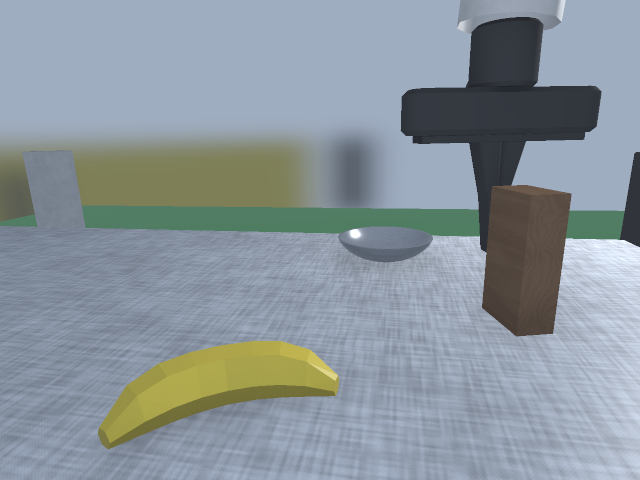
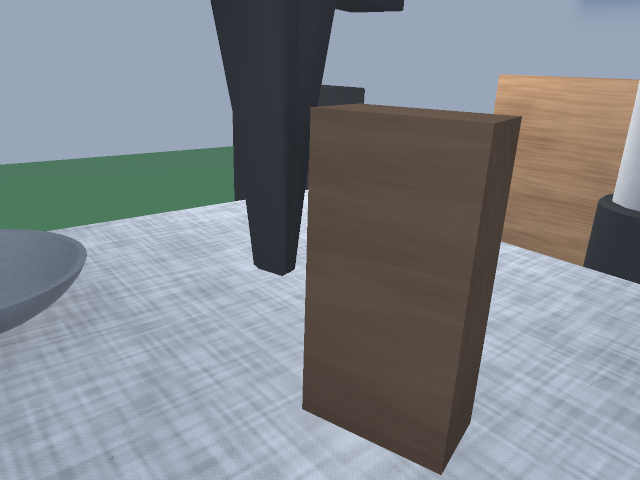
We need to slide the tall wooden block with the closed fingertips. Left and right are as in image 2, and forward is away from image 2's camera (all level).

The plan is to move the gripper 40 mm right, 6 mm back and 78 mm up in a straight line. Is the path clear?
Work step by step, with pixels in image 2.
Path of the gripper's tip: [274, 269] to [407, 41]
Height above the table: 41 mm to 120 mm
After 36 mm, a finger hits the tall wooden block at [342, 104].
Answer: No.
